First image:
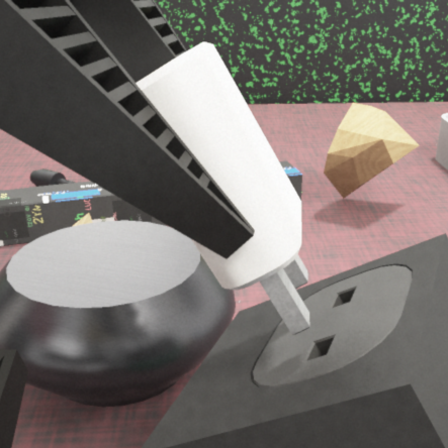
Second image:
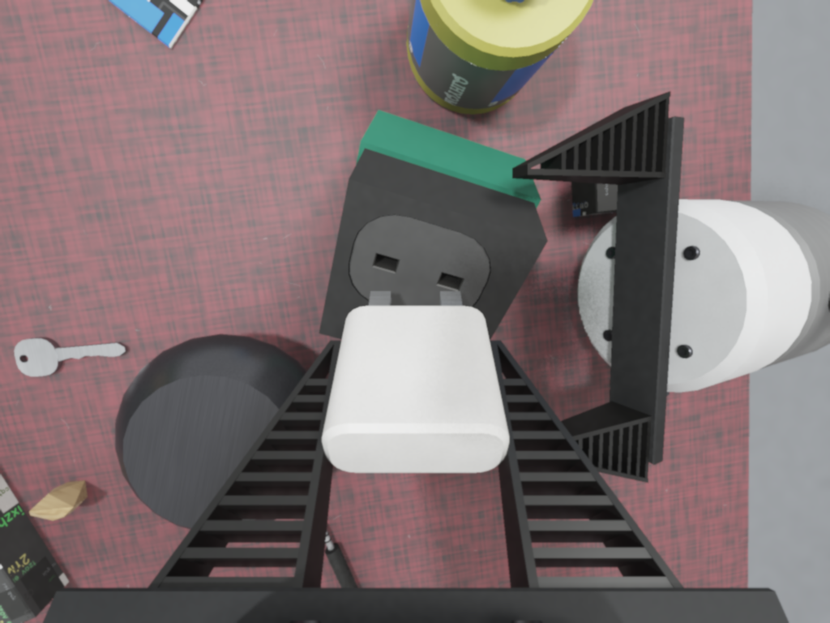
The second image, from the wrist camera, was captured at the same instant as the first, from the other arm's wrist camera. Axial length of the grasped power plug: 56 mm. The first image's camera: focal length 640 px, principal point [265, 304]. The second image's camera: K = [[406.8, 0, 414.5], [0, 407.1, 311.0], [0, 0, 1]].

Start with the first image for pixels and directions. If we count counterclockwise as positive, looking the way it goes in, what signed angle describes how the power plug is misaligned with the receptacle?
16°

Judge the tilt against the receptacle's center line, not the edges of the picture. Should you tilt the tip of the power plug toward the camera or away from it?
toward

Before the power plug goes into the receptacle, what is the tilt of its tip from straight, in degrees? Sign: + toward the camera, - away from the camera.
-4°

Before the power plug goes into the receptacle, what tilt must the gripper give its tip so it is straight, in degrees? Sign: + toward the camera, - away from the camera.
+4°

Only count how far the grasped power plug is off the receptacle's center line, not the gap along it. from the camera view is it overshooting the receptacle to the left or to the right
to the left

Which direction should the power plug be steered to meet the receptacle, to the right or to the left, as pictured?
It should be steered to the right.

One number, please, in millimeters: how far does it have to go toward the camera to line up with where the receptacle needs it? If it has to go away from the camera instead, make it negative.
+1.2 mm
